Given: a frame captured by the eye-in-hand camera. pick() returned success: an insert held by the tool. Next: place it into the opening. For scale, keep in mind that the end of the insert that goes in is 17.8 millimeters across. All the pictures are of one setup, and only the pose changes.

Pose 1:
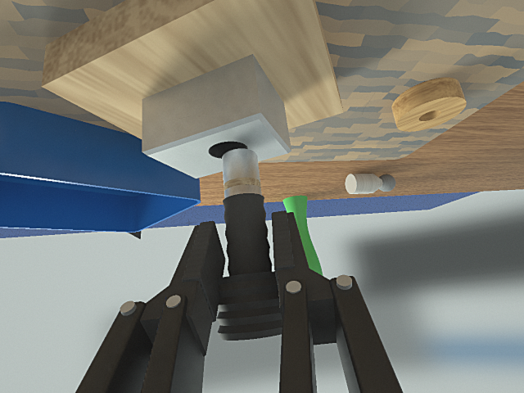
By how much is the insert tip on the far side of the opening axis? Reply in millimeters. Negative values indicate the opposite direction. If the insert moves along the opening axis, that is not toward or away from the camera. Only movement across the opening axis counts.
-1

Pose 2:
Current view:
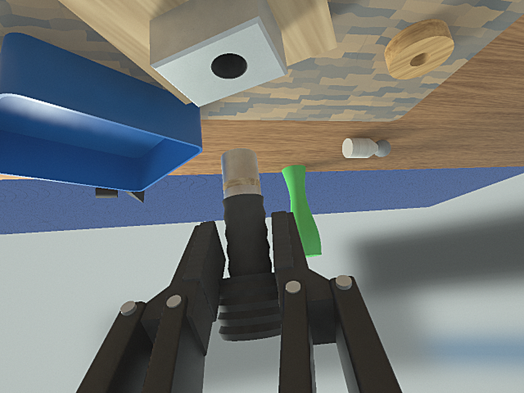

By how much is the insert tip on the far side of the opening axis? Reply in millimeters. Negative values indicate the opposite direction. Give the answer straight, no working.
0

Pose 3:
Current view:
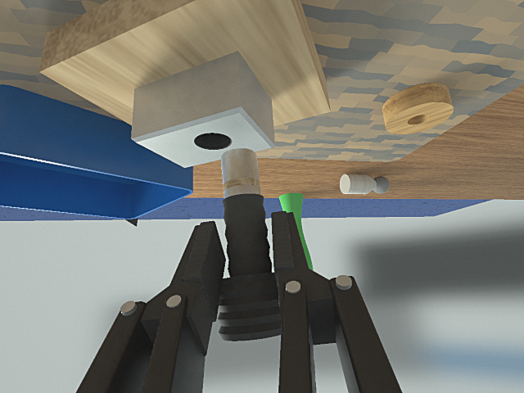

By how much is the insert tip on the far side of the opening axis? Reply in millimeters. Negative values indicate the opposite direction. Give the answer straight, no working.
-9

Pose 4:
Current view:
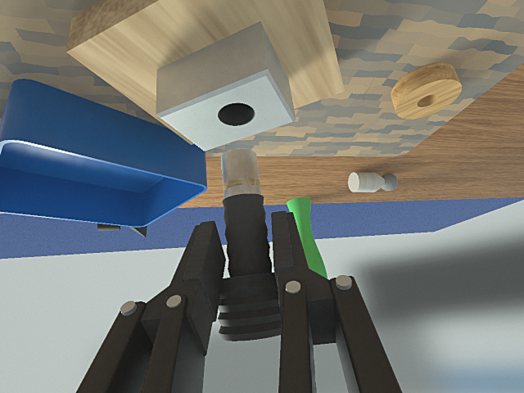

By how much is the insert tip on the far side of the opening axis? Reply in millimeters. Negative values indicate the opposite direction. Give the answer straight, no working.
-3

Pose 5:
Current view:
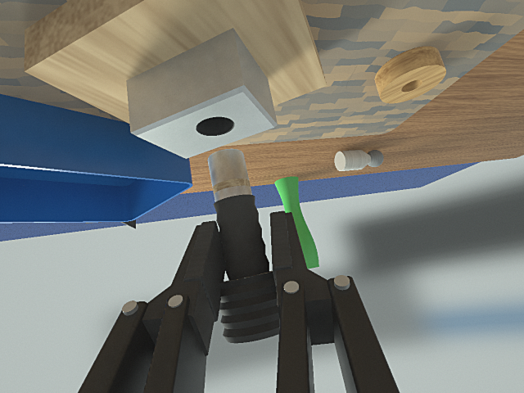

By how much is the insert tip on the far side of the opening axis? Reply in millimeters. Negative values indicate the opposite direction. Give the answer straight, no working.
-4

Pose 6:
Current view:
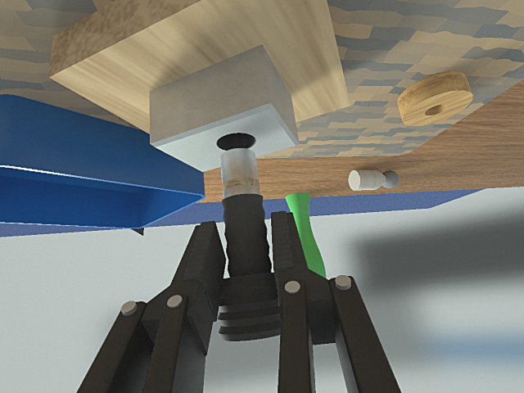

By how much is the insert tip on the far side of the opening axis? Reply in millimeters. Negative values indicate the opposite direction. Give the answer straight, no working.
0

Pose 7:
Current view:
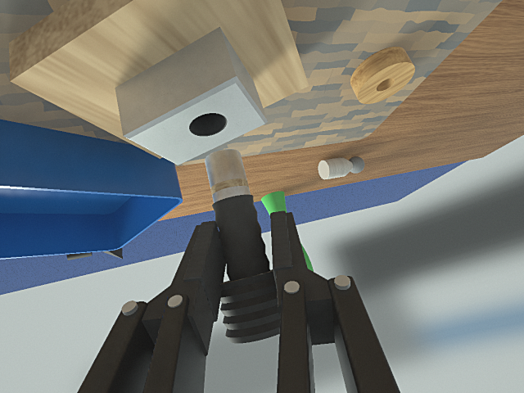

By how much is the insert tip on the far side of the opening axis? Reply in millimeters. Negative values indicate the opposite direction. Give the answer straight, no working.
-4

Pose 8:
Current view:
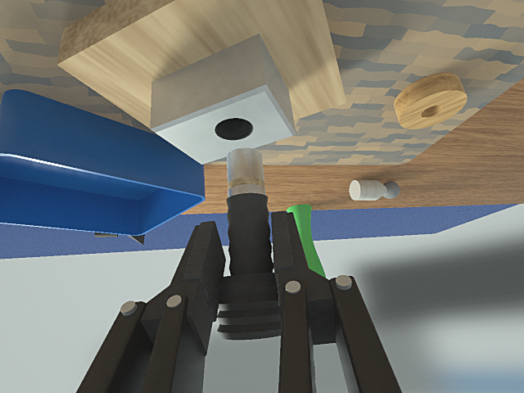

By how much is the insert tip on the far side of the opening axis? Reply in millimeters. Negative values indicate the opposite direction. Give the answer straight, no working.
0
